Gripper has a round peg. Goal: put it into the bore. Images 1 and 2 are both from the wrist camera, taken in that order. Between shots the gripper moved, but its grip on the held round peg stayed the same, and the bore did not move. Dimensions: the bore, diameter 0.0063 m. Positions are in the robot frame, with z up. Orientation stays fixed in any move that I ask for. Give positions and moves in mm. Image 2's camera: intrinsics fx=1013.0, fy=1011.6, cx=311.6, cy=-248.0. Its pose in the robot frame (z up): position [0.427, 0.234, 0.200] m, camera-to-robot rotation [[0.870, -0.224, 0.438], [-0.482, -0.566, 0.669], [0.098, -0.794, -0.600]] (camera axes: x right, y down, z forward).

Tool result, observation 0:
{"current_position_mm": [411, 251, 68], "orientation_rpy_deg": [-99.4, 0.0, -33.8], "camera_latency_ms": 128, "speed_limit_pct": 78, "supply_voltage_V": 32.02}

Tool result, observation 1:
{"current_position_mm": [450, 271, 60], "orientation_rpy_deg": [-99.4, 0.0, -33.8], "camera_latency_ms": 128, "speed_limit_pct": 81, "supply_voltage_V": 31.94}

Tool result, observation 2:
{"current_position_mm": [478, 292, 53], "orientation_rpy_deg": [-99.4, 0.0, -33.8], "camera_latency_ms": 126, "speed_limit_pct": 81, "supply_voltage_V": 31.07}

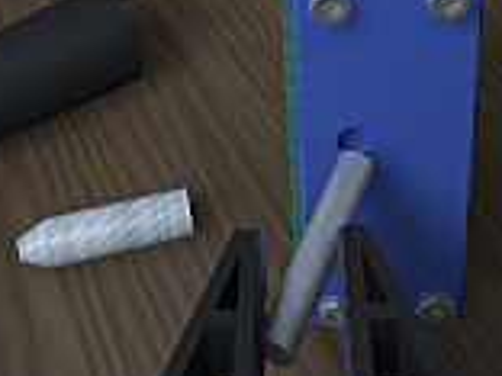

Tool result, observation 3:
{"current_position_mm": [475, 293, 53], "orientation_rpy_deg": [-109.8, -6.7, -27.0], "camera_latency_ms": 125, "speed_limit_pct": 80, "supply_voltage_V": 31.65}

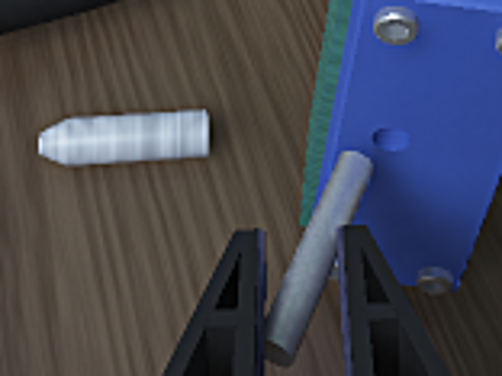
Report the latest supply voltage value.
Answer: 31.65 V

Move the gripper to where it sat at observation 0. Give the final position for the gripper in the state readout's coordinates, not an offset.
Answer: [411, 251, 68]

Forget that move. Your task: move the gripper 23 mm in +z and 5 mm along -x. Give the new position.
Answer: [470, 293, 76]
